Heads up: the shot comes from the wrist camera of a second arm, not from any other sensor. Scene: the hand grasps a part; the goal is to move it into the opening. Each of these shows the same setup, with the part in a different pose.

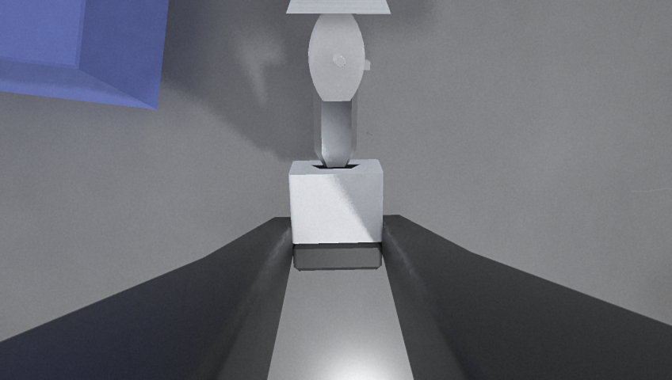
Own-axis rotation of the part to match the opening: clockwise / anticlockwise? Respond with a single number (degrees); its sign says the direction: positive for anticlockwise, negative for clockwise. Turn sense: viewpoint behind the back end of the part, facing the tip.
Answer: -5

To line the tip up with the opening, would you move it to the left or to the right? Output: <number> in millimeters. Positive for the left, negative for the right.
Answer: 0

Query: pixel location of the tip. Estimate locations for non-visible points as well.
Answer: [335, 165]

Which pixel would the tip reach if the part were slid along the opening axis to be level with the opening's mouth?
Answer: [335, 167]

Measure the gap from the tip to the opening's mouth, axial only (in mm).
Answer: 0

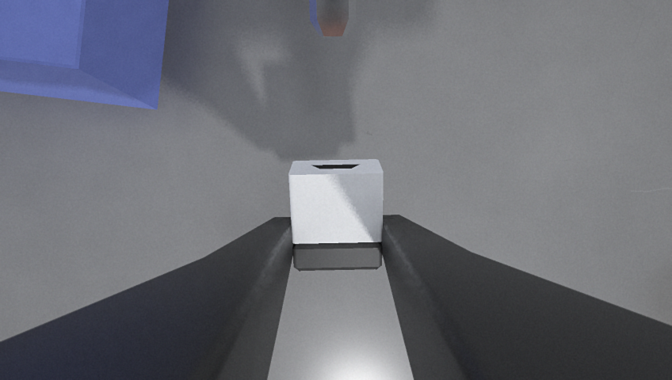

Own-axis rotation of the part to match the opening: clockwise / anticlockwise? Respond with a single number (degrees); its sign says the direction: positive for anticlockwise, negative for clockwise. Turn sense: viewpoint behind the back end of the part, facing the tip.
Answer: 0

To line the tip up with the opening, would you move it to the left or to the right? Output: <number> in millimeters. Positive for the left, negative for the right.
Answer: 0

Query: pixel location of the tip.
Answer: [333, 36]

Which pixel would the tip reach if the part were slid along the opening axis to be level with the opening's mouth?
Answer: [335, 166]

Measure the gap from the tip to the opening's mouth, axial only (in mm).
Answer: 28

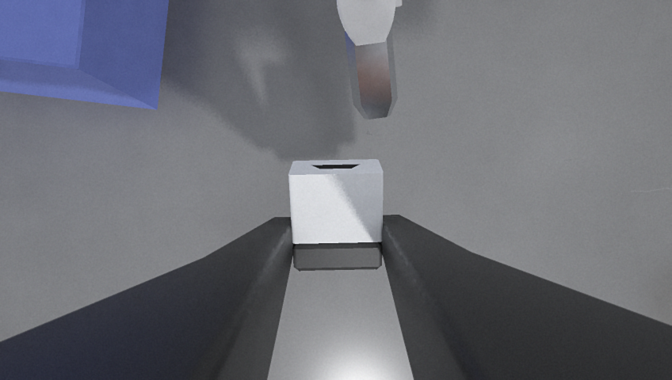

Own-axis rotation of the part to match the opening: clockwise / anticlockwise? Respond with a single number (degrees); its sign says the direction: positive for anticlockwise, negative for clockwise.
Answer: 0

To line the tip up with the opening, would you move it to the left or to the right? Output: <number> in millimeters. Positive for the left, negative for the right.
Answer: +9

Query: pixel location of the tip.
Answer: [377, 117]

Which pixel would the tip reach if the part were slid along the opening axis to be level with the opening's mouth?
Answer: [377, 169]

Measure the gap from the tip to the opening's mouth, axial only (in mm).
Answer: 12

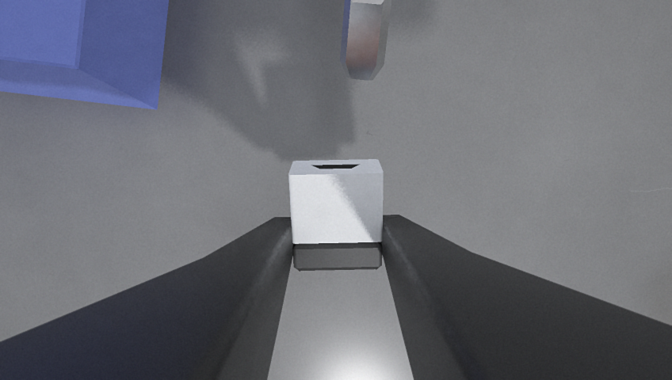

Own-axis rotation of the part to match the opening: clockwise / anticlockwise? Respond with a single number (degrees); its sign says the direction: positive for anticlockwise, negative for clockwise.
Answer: +8

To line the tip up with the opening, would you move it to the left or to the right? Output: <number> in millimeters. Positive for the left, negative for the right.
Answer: +6

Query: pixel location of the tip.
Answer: [359, 79]

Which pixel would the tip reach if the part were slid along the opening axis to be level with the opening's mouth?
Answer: [360, 165]

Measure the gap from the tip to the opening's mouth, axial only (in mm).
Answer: 19

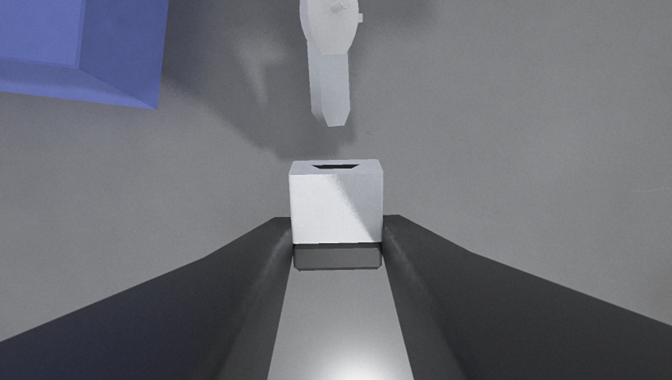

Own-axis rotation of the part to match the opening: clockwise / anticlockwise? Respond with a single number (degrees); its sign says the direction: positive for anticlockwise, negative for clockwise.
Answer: -20

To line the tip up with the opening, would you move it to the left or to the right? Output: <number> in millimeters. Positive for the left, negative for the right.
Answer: 0

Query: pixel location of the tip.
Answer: [335, 125]

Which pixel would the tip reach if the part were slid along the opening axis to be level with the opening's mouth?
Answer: [335, 166]

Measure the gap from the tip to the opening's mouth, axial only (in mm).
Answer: 9

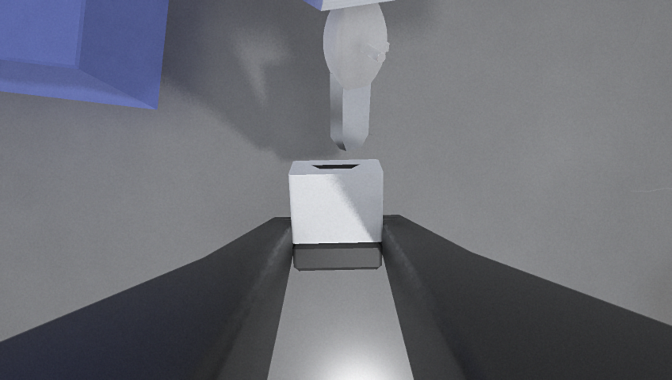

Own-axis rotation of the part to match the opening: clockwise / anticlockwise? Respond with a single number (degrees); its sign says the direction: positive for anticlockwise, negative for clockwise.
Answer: -27

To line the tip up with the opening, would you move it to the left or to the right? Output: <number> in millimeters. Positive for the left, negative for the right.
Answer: +4

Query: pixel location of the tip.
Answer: [352, 147]

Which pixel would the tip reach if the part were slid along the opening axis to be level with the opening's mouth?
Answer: [352, 166]

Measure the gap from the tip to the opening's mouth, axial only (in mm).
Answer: 4

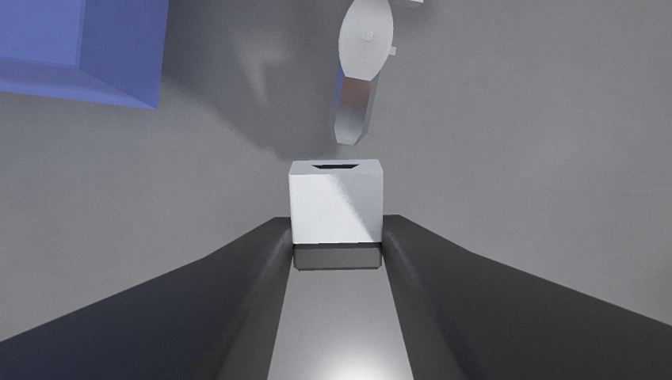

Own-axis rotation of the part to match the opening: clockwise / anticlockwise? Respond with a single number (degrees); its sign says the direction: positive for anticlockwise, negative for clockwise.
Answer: 0

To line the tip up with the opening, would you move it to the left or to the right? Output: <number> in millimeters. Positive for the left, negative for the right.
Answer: +2

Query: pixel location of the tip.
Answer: [345, 143]

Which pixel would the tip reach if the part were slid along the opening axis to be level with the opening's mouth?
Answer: [345, 161]

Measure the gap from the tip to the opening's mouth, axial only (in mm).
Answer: 4
